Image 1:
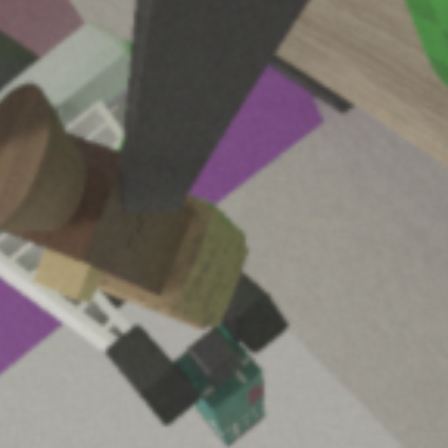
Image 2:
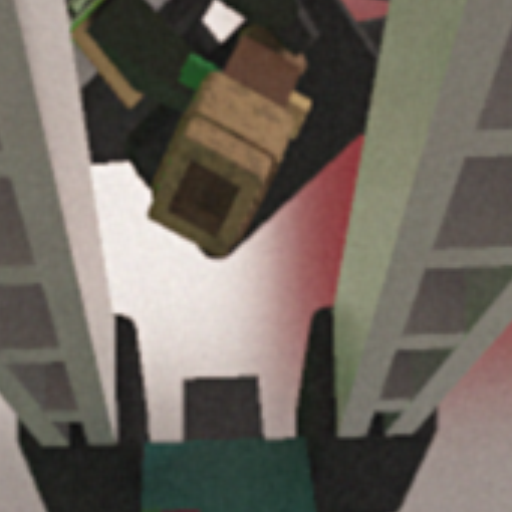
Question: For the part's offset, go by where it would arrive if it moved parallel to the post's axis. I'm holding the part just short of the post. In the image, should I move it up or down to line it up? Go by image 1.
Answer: down
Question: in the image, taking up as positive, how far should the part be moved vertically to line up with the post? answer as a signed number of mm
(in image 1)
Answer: -0.9 mm
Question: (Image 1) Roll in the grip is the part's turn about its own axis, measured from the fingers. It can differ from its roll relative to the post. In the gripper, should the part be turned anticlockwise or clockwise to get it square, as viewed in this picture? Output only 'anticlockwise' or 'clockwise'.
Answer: anticlockwise
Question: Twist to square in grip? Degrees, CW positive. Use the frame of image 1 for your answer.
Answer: -23°
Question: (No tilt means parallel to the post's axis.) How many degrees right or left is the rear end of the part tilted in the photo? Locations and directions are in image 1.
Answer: 8° left.
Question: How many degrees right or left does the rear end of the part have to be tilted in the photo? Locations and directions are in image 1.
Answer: 8° right.
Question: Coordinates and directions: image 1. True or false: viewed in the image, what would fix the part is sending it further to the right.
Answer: False
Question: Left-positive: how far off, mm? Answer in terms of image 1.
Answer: -0.7 mm
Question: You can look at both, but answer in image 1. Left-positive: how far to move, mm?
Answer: 0.7 mm
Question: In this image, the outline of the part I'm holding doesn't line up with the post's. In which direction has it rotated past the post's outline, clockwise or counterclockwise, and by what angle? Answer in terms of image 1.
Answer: Counterclockwise, 27°.
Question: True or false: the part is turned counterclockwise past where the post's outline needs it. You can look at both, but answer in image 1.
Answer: True
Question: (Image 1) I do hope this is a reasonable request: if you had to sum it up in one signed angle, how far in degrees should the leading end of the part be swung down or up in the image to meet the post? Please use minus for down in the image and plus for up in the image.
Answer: -6°
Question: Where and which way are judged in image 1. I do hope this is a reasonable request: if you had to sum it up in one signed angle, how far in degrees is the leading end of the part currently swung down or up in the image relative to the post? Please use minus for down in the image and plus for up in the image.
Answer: +6°
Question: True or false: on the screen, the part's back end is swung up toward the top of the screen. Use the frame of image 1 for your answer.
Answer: False
